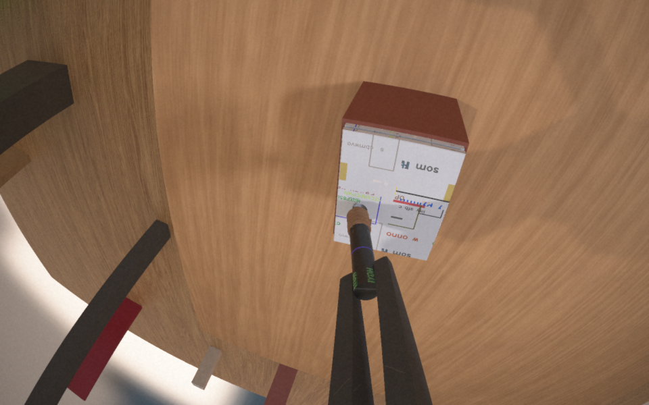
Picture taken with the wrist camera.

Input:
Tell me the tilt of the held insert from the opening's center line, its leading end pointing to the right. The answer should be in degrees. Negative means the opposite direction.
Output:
-12

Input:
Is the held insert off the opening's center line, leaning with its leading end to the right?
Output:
No
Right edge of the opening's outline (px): (366, 211)
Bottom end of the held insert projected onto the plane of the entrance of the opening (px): (358, 208)
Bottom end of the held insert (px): (357, 211)
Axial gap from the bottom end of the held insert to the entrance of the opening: 3.3 mm
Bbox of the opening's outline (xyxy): [352, 204, 367, 215]
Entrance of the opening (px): (359, 209)

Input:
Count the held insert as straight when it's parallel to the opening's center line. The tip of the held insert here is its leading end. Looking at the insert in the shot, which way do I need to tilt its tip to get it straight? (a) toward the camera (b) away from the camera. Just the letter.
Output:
a
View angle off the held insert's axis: 31°
